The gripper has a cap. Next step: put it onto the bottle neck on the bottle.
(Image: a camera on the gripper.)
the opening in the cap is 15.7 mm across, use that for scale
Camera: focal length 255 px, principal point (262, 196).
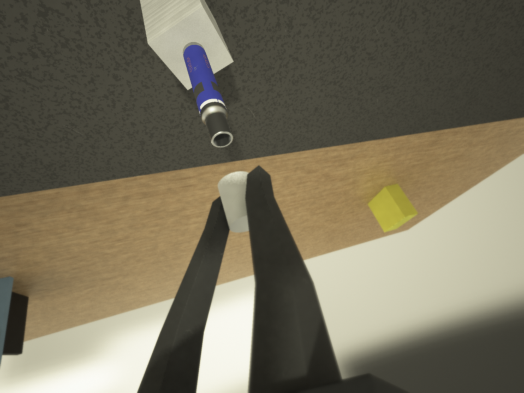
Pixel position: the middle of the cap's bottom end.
(235, 182)
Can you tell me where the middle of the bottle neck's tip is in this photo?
(222, 140)
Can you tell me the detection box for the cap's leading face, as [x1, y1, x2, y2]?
[217, 171, 252, 192]
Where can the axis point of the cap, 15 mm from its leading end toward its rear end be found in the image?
(242, 204)
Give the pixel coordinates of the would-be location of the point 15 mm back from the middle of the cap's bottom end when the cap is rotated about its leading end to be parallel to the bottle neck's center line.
(242, 204)
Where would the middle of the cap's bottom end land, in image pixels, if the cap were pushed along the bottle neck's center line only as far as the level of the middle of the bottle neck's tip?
(221, 141)
